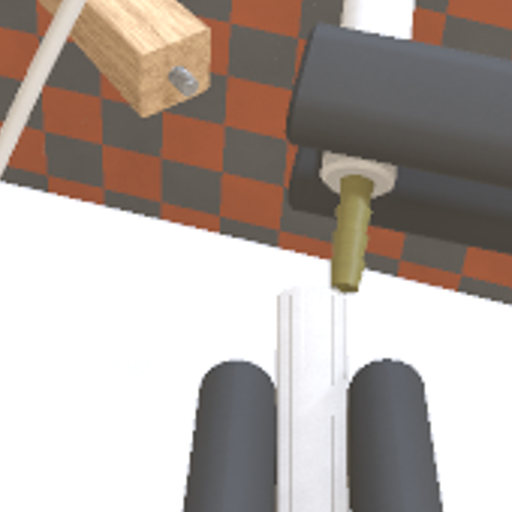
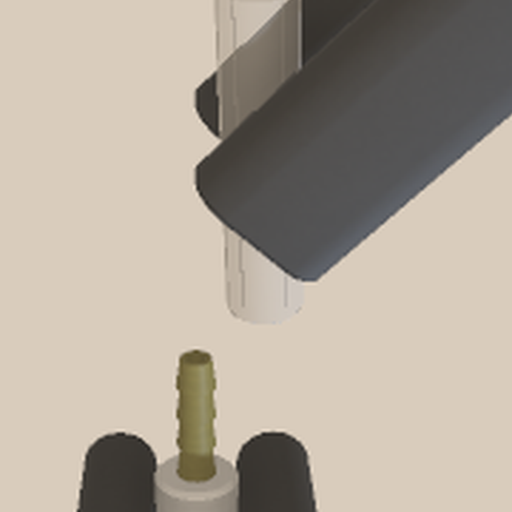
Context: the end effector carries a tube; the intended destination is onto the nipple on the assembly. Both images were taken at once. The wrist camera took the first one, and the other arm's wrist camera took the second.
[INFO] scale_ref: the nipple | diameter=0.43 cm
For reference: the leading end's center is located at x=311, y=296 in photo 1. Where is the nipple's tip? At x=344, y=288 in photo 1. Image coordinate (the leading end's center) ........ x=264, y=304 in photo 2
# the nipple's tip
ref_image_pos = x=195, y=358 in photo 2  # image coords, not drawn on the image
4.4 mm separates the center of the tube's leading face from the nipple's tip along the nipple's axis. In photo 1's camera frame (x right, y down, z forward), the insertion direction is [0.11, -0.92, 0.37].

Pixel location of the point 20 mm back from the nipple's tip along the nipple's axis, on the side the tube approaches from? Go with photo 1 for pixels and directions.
x=324, y=451

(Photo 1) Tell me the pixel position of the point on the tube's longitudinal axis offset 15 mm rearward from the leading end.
x=312, y=425

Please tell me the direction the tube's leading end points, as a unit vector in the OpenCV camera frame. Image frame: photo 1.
[-0.01, -0.95, 0.32]

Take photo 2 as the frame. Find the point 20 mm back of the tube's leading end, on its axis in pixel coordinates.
x=260, y=131

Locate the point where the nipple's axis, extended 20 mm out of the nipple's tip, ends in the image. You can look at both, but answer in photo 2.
x=195, y=176

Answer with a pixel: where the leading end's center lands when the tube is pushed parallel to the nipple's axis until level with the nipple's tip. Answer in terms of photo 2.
x=263, y=341

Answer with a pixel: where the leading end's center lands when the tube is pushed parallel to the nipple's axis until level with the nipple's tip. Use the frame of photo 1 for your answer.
x=316, y=260

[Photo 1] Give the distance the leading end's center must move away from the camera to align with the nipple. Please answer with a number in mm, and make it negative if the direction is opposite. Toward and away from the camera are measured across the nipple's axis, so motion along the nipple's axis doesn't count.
+7.0

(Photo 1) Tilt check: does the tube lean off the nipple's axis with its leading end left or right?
Left

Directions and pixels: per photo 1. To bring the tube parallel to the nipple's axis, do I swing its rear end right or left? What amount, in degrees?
Left, 7°

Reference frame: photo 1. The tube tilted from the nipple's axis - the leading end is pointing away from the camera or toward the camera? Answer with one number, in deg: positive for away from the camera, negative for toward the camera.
-2

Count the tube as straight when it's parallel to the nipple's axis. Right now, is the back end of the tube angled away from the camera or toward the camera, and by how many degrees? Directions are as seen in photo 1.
Away from the camera, 2 degrees

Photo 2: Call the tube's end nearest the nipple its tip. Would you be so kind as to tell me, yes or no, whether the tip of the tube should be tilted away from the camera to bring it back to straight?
No

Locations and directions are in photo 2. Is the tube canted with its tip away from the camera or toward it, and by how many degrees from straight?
Tip away from the camera, 7°
